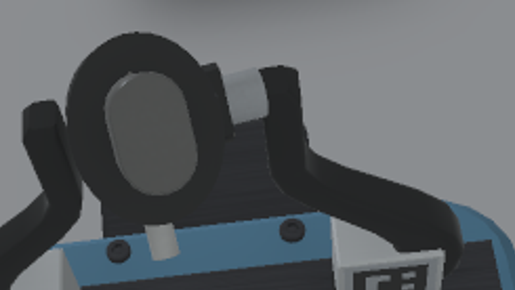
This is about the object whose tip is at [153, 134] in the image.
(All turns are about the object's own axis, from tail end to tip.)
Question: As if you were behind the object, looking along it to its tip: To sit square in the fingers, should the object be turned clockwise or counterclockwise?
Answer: Counterclockwise
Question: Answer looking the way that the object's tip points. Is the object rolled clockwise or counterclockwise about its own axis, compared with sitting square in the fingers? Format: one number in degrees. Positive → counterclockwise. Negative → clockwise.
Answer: -6
